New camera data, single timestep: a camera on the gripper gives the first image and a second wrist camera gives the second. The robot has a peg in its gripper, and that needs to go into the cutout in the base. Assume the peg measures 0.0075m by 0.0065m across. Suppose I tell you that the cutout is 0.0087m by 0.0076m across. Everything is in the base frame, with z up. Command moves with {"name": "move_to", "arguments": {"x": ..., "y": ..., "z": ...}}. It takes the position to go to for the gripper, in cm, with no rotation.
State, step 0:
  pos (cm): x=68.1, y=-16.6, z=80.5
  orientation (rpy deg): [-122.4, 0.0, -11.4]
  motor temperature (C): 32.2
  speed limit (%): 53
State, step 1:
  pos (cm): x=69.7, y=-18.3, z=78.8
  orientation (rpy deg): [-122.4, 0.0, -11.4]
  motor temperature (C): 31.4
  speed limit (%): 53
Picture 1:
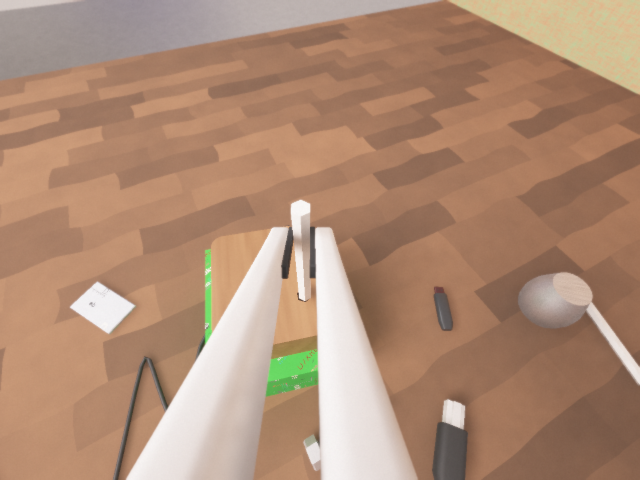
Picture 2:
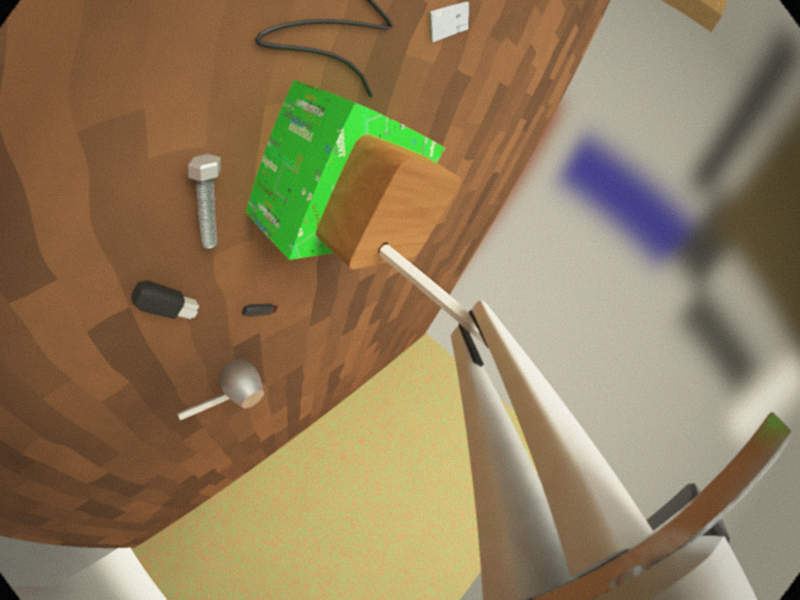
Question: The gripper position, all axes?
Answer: x=69.7, y=-18.3, z=78.8

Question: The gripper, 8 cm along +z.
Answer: {"name": "move_to", "arguments": {"x": 69.7, "y": -18.3, "z": 86.8}}
